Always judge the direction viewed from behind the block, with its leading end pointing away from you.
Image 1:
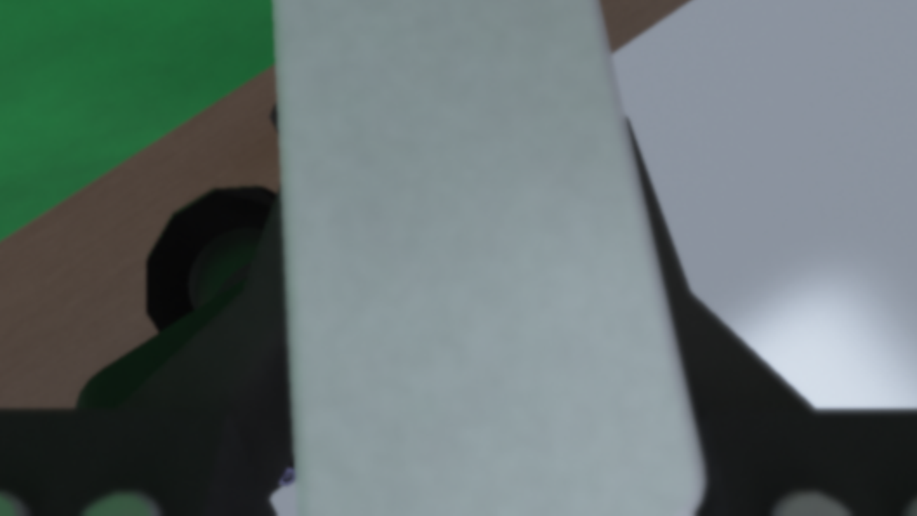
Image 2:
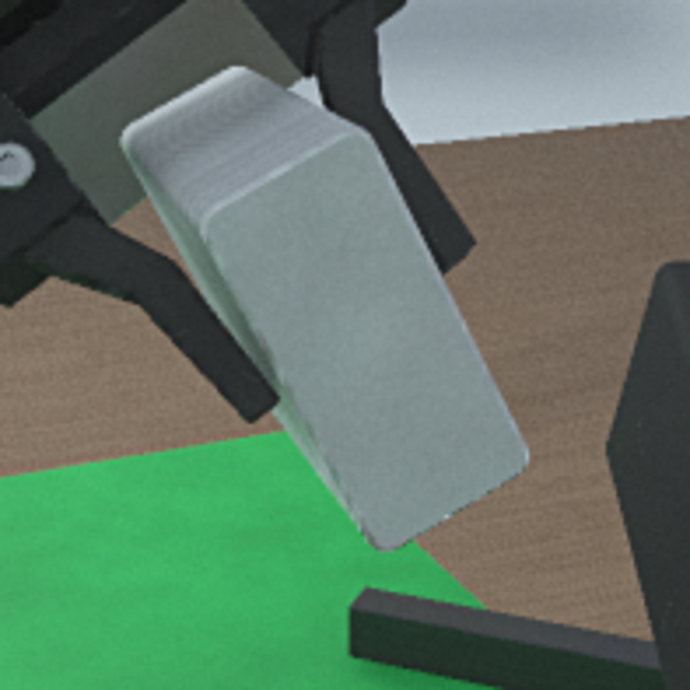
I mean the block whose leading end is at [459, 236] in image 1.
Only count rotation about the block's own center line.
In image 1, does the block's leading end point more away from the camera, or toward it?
Away

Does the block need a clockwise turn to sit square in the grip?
Yes
